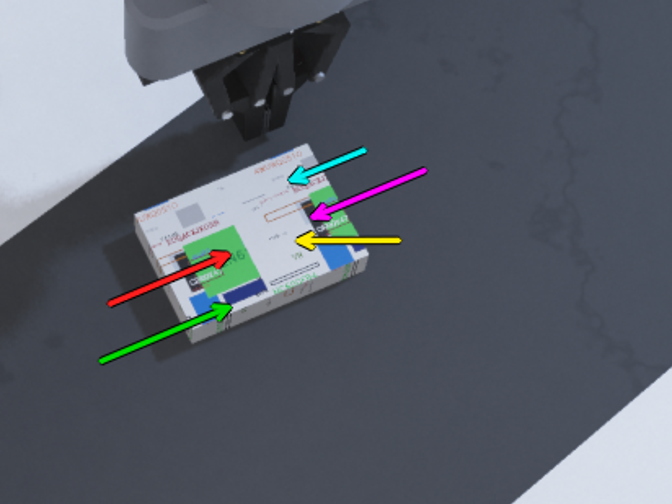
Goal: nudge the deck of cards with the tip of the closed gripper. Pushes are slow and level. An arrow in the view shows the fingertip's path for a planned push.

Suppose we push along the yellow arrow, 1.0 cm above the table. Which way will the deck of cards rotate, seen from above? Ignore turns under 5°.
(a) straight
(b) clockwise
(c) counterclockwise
a
